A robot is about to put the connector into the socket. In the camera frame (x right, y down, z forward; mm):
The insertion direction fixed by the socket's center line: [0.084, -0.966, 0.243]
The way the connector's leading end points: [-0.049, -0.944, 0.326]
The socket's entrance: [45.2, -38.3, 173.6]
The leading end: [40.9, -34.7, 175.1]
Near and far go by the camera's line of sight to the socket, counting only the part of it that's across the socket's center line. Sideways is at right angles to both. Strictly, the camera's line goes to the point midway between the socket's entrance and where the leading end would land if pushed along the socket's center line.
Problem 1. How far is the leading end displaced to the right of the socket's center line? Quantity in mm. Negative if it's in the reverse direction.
-4.4
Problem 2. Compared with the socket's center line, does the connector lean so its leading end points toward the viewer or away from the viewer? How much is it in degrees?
Away, 3 degrees
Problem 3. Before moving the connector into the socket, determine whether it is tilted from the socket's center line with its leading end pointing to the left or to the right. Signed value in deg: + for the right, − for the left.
-9
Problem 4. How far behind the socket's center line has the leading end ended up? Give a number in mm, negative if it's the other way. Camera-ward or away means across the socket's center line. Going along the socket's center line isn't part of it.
1.5
